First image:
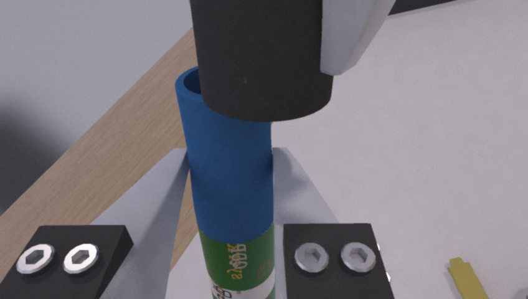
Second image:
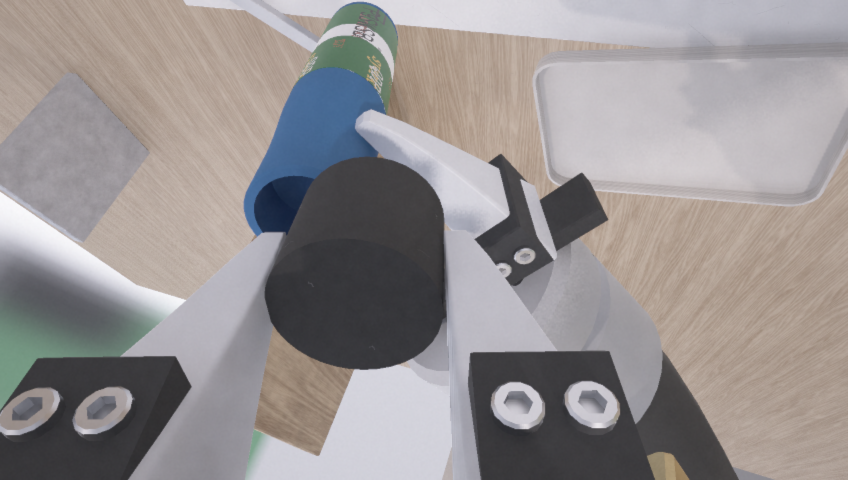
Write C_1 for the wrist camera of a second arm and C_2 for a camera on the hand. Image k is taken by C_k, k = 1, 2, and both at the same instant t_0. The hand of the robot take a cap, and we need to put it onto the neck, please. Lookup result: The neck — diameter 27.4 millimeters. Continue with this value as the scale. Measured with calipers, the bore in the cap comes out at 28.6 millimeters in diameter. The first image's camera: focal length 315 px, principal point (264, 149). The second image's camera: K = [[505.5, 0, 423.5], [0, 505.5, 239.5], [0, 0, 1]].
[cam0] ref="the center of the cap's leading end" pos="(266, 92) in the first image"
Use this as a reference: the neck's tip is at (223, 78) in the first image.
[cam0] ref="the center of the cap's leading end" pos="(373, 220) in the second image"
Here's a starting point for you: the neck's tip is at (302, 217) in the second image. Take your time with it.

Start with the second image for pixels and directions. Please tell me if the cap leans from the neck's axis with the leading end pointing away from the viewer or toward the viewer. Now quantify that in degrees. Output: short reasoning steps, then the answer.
If it were straight, the cap would be seen about 37° from end-on
It's seen about 34° from end-on
Its back end leans 37 - 34 = 3° toward the viewer, so its leading end points away from the viewer
=> away, 3 deg
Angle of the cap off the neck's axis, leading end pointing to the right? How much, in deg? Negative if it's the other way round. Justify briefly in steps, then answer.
Leading end at (373, 220)
30 mm back along its center line: (354, 310)
If it were straight, that would be at (359, 315)
The difference has a component of 6.9 px to the left
At about 5.44 px/mm, that's 6.9 / 5.44 = 1.3 mm
Its back end leans asin(1.3 / 30) = 2° that way, so its leading end points to the right
=> 2
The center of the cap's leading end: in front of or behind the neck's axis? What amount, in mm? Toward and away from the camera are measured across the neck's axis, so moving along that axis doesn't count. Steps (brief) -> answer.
The second image: leading end at (373, 220), neck at (302, 217)
The first image: leading end at (266, 92), neck at (223, 78)
Let g be the gap along the axis, d the offset away from the second image's camera, and s the offset to the right in the second image
s ≈ 16.0 mm
In the second image it looks -4.5 mm out along the axis: 0.62 g + 0.78 d - 0.08 s = -4.5
In the first image it looks -4.2 mm out along the axis: 0.92 g - 0.15 d - 0.37 s = -4.2
Solving: g = 1.1 mm, d = -5.0 mm
=> in front, 5.0 mm
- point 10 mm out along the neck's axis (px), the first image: (219, 43)
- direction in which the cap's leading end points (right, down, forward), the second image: [0.04, -0.58, 0.81]
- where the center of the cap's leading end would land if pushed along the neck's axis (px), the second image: (374, 217)
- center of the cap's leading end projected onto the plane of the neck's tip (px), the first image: (266, 95)
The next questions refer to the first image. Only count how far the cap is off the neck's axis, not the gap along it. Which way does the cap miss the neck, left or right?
right
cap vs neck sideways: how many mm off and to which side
11.5 mm, right
